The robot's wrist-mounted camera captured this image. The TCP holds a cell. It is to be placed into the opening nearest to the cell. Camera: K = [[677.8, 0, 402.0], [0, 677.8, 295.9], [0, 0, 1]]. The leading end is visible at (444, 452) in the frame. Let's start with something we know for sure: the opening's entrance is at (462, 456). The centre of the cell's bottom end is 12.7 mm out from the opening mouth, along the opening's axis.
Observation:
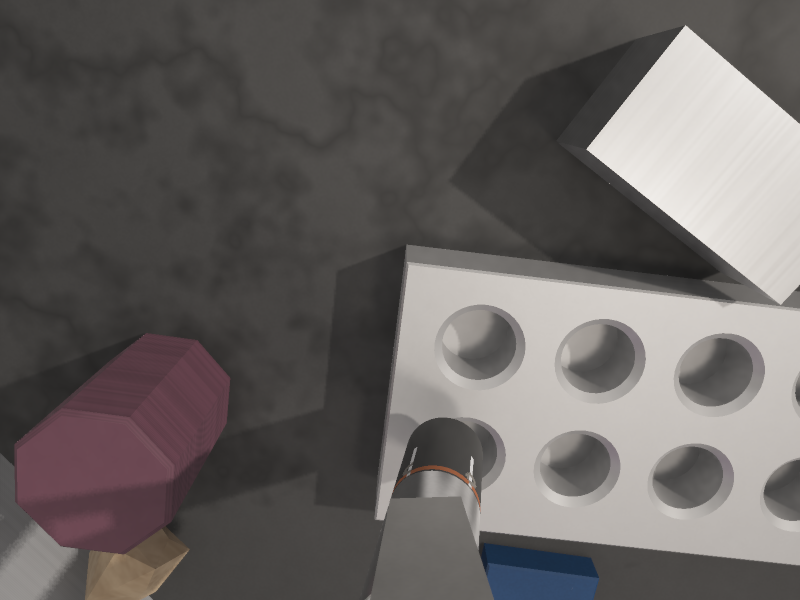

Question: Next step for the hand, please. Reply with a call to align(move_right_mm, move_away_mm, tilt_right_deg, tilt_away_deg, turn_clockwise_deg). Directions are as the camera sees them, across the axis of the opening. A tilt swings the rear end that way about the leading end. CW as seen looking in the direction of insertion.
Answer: align(4.2, 8.9, 7, 5, 0)
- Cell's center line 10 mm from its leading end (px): (441, 471)
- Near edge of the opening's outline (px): (458, 424)
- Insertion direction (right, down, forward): [0.01, -0.28, 0.96]
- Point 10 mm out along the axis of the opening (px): (465, 477)
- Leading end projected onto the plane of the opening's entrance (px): (442, 428)
